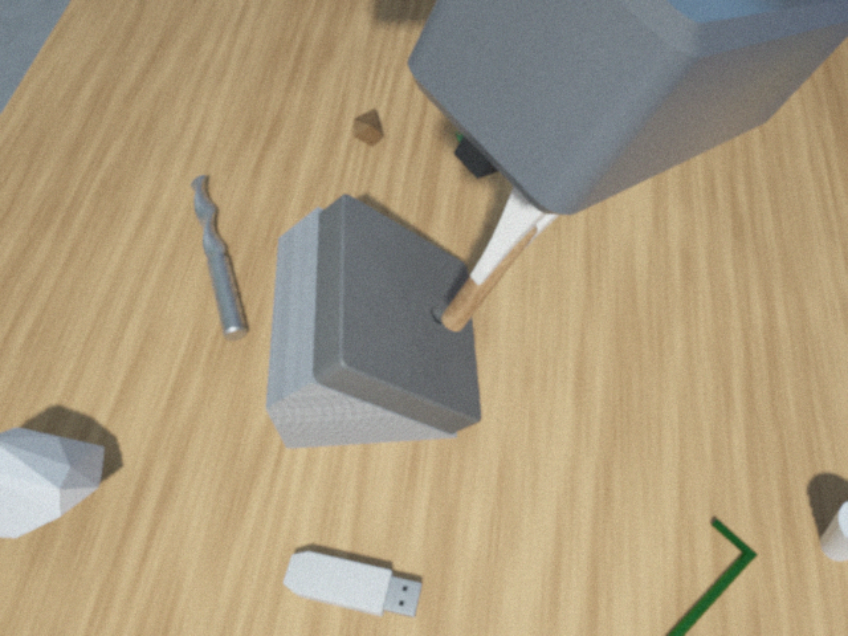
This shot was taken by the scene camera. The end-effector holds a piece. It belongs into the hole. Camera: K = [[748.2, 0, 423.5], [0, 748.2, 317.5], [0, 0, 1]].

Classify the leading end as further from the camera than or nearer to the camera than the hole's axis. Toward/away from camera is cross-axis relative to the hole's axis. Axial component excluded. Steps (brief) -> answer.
Leading end at (450, 323), hole at (438, 314)
Gap along the axis ≈ 32.2 mm
Pushed straight in, it lands at (388, 357)
Its miss has a component of 64.0 px nearer to the camera
Scale that way ≈ 1.49 px/mm
Offset = 64.0 / 1.49 = 43.0 mm
=> nearer
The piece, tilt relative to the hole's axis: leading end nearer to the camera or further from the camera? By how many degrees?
further, 11 degrees
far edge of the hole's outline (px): (443, 312)
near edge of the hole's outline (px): (432, 317)
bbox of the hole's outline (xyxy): [430, 305, 445, 324]
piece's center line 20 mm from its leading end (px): (477, 287)
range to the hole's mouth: 31.7 cm
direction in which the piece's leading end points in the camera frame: [-0.42, 0.60, 0.68]
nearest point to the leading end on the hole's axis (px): (495, 281)
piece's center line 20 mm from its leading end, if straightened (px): (494, 299)
